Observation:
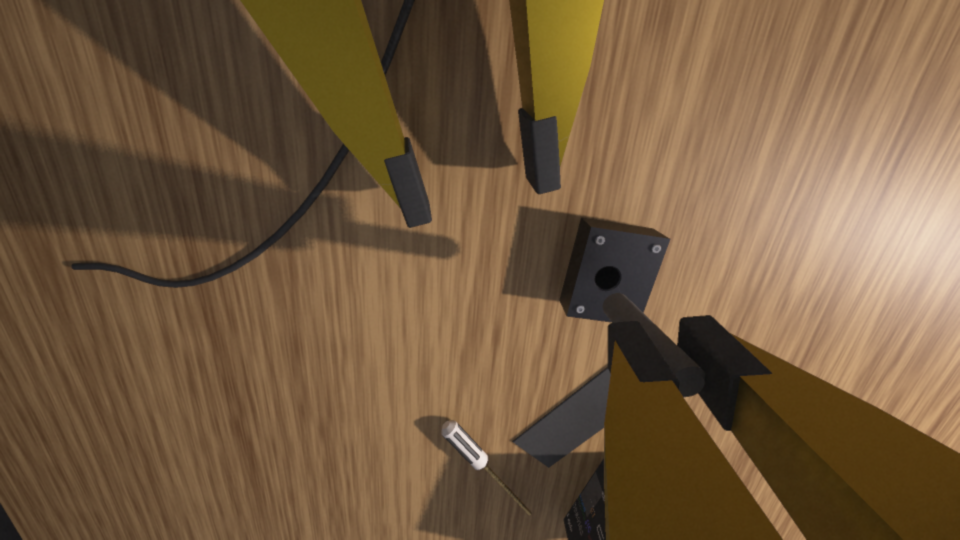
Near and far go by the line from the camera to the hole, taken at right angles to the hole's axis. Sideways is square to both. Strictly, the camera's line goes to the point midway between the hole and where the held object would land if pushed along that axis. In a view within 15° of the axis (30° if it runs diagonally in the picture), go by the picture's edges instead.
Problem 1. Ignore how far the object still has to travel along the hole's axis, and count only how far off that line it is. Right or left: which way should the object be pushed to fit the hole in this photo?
It should be pushed to the right.
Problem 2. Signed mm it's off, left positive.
5 mm
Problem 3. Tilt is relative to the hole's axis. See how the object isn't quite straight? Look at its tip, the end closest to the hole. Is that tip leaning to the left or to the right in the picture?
Left
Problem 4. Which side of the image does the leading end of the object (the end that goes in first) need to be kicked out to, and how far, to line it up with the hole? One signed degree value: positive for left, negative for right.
-4°
